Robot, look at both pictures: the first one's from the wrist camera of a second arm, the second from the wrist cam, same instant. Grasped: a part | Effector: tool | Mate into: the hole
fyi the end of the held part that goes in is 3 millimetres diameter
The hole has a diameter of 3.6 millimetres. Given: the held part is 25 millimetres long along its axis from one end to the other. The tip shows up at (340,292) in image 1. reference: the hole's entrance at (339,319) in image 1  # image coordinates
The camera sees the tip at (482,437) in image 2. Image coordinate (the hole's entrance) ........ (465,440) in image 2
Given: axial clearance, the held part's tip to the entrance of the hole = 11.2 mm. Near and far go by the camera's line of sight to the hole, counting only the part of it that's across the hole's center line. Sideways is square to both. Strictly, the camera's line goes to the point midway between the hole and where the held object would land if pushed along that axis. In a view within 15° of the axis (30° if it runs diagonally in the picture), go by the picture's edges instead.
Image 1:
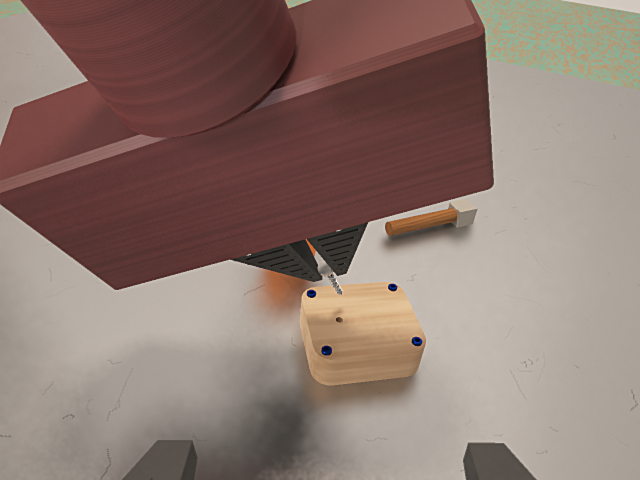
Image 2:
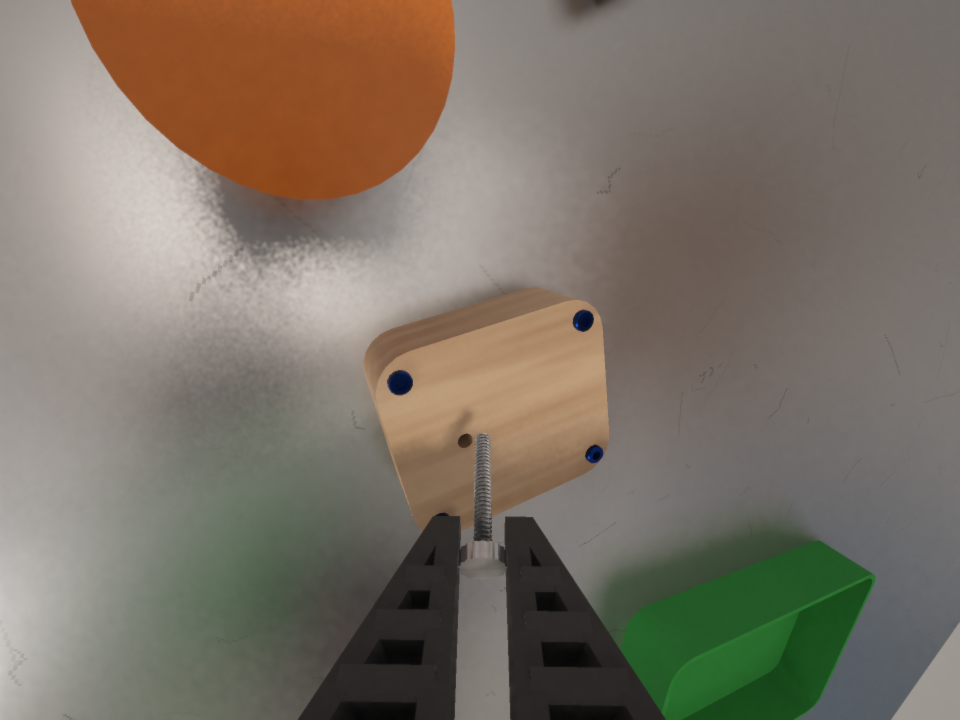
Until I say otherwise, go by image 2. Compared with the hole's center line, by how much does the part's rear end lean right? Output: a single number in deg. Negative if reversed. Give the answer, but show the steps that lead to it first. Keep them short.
Tip at (482,437)
20 mm back along its center line: (482,536)
If it were straight, that would be at (534,500)
The difference has a component of 64.1 px left
At about 6.65 px/mm, that's 64.1 / 6.65 = 9.6 mm
Its rear end leans asin(9.6 / 20) = 29° that way, so its tip points right
Answer: -29

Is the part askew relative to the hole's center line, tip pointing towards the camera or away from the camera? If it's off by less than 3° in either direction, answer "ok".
Towards

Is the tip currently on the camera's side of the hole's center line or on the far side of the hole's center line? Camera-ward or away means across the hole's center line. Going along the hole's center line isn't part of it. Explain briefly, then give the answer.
Image 2: tip at (482,437), hole at (465,440)
Image 1: tip at (340,292), hole at (339,319)
Let g be the gap along the axis, d the offset away from image 2's camera, and s the offset to the right in image 2
s ≈ 3.3 mm
In image 2 it looks 1.5 mm out along the axis: 0.59 g + 0.8 d - 0.02 s = 1.5
In image 1 it looks 12.8 mm out along the axis: 0.7 g - 0.55 d + 0.45 s = 12.8
Solving: g = 11.2 mm, d = -6.3 mm
Answer: Camera's side
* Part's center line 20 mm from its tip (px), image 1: (328,272)
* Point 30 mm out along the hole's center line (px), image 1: (346,272)
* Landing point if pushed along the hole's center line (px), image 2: (462,412)
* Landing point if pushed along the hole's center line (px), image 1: (337,309)
